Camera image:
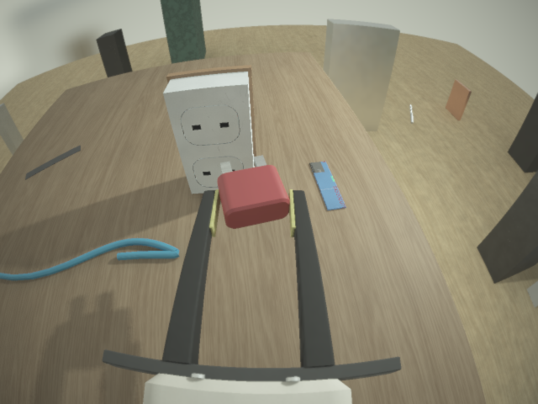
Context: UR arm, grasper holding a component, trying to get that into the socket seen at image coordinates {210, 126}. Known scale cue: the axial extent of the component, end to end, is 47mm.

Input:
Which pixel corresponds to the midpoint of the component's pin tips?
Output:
(241, 160)
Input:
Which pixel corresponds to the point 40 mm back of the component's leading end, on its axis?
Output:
(255, 206)
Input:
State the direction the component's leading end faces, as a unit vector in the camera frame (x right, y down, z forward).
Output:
[-0.26, -0.73, 0.63]
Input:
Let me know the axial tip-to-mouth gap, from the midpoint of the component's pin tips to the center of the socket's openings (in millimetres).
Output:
43.0 mm
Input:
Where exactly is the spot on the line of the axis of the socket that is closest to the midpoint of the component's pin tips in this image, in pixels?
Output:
(204, 162)
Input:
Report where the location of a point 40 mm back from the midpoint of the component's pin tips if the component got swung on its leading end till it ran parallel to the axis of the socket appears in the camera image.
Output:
(241, 208)
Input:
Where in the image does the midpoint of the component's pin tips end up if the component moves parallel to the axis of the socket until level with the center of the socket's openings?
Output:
(242, 124)
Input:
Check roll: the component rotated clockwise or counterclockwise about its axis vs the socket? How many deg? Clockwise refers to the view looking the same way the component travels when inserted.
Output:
clockwise, 0.9°
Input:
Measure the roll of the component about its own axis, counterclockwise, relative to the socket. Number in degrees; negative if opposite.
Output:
-0.9
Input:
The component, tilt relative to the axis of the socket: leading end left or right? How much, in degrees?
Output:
left, 11.2°
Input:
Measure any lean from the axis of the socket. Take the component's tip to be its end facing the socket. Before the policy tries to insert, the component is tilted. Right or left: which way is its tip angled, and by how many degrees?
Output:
Left, 11.2 degrees
